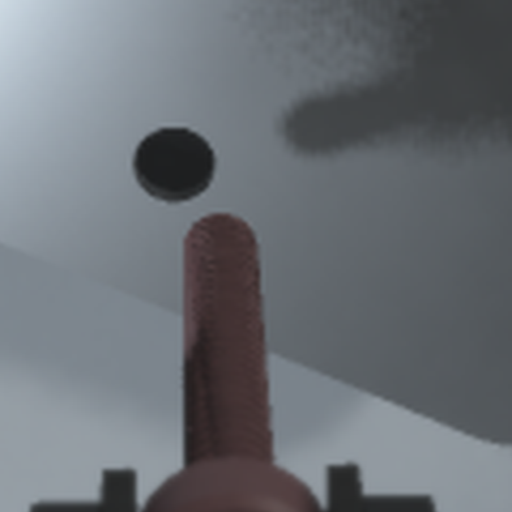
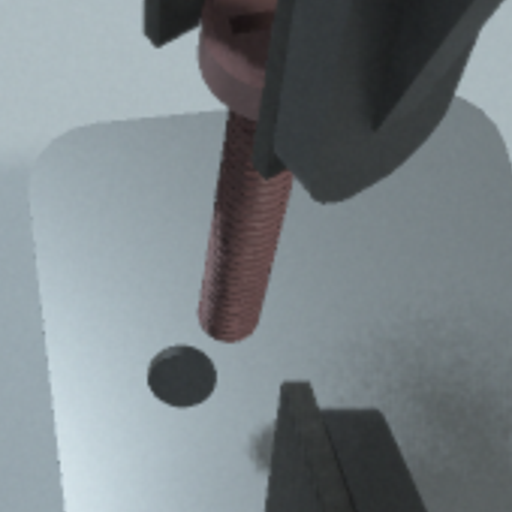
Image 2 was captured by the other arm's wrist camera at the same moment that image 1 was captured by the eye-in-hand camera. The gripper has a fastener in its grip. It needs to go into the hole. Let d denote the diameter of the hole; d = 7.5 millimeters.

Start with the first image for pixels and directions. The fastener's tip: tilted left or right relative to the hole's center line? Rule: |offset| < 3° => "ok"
ok
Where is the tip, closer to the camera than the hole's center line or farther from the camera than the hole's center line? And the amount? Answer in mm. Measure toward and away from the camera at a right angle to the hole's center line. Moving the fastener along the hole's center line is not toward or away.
1.5 mm closer
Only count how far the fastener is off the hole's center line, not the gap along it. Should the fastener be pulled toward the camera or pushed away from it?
pushed
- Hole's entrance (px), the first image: (174, 165)
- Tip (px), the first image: (220, 244)
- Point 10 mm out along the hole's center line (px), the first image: (170, 211)
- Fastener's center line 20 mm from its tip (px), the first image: (225, 372)
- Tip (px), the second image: (228, 316)
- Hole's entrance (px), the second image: (181, 376)
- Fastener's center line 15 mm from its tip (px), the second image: (244, 234)
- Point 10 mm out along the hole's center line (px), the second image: (186, 331)
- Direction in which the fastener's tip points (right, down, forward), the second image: [0.00, 0.39, 0.92]
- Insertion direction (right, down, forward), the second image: [0.01, 0.41, 0.91]
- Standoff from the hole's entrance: 18.7 mm
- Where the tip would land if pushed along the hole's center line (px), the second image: (214, 401)
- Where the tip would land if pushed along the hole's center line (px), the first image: (222, 152)
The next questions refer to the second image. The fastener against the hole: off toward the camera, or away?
toward the camera
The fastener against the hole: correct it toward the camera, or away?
away
